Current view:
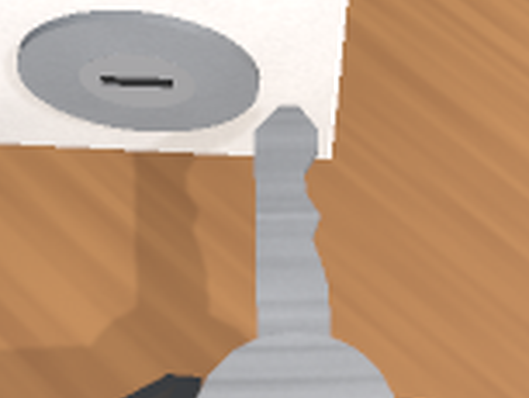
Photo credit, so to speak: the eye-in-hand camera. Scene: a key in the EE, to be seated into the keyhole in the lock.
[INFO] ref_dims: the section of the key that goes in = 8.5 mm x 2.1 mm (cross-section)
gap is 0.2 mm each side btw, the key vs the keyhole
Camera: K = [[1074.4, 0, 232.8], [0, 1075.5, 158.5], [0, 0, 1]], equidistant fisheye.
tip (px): (288, 109)
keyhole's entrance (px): (137, 81)
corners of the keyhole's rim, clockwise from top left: (100, 75), (171, 78), (173, 87), (103, 85)
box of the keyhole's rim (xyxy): [100, 75, 173, 87]
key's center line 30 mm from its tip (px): (294, 351)
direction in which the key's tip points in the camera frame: [-0.01, -0.94, 0.33]
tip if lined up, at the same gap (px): (136, 90)

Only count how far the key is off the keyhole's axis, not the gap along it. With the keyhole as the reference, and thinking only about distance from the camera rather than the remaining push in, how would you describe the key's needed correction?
Closer to the camera

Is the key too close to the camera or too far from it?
Too far

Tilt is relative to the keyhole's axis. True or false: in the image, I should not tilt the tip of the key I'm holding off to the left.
True

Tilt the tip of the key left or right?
Right
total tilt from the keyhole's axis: 6°
